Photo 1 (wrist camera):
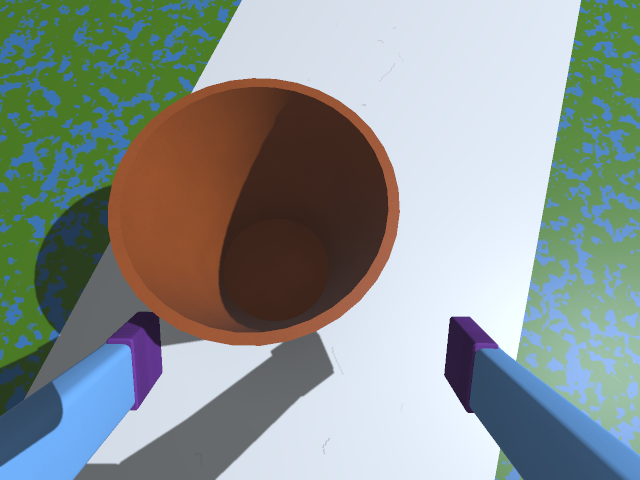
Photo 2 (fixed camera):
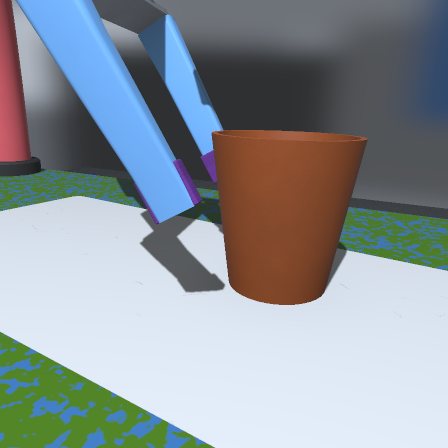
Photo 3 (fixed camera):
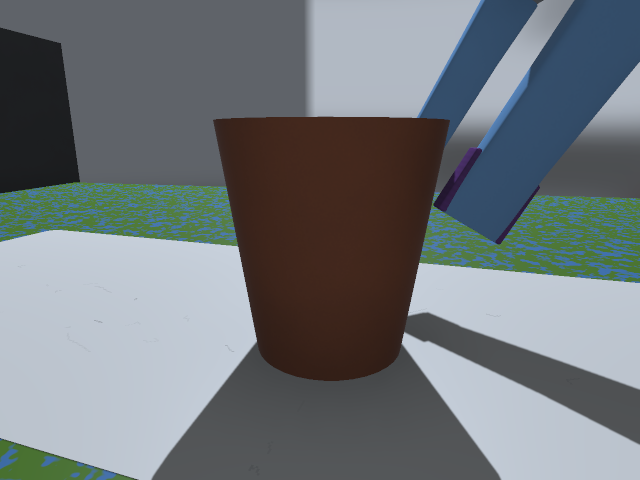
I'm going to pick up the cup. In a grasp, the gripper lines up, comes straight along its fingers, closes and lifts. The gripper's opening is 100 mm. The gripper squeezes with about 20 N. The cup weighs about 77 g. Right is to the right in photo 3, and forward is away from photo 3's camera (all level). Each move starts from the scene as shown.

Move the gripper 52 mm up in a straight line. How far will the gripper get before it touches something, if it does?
All the way

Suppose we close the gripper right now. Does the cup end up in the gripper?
No

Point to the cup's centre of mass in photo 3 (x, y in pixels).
(329, 245)

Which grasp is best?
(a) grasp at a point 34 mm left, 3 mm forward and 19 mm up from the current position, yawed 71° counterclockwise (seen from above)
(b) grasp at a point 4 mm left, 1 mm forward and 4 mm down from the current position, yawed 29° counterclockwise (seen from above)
(a)

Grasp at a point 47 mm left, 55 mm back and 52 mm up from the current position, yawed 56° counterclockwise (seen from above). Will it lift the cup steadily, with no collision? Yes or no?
No

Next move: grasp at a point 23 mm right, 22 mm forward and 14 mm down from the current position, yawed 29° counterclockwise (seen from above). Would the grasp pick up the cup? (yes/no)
no

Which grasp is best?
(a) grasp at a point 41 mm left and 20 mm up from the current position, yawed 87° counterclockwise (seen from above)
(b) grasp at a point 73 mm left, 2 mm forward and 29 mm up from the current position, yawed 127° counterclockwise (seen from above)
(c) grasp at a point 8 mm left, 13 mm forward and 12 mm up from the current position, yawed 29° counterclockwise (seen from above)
(a)

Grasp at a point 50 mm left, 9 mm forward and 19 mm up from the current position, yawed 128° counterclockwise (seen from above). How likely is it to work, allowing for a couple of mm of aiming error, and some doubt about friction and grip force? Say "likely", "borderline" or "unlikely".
borderline

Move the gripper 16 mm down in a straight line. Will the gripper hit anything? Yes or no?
No
